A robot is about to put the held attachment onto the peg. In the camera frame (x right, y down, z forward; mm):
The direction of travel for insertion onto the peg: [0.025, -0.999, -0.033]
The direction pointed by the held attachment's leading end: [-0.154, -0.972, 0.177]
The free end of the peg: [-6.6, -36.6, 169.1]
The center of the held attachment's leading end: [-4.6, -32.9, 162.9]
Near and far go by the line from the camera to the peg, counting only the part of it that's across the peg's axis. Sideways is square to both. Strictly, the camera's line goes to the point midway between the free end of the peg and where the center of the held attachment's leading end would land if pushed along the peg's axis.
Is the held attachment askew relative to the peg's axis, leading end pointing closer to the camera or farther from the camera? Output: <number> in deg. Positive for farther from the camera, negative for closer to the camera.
13
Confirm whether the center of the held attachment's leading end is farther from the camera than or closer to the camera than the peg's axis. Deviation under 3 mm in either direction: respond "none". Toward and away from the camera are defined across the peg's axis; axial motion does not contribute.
Closer
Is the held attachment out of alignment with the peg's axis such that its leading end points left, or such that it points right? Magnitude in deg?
Left, 10 degrees
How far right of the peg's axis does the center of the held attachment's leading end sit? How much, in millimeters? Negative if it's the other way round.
2
